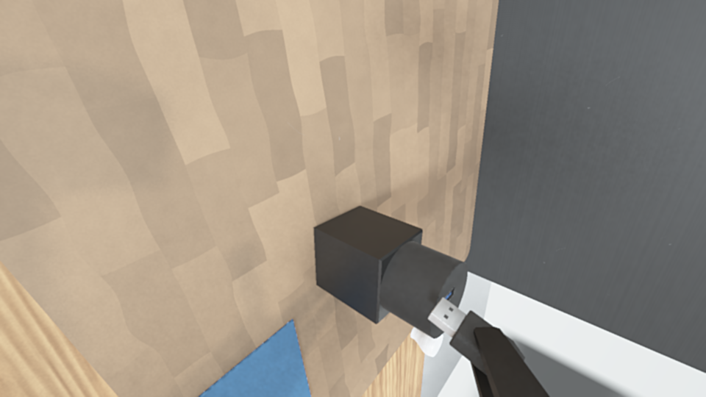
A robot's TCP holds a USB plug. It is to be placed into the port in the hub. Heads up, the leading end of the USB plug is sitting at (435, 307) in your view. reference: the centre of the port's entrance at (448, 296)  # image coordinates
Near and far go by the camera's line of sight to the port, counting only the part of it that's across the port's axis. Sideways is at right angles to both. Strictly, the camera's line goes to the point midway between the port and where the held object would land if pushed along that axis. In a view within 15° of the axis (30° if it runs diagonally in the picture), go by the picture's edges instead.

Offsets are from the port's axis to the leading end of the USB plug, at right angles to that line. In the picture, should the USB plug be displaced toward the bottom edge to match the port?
No
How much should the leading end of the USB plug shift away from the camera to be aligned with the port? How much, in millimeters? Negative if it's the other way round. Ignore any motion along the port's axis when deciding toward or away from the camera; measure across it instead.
20.1
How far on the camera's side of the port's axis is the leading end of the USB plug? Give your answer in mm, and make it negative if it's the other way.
20.1
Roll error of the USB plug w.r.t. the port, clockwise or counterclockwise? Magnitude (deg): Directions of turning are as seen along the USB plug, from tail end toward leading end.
Counterclockwise, 1 degree
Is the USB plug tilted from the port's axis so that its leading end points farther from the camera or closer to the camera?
Closer
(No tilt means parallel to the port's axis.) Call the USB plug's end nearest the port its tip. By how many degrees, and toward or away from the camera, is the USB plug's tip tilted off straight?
13 degrees, toward the camera.
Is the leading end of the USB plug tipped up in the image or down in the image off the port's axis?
Up
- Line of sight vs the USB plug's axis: 87 degrees
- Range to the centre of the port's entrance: 16.6 cm
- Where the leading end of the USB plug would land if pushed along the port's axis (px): (431, 305)
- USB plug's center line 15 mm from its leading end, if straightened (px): (468, 325)
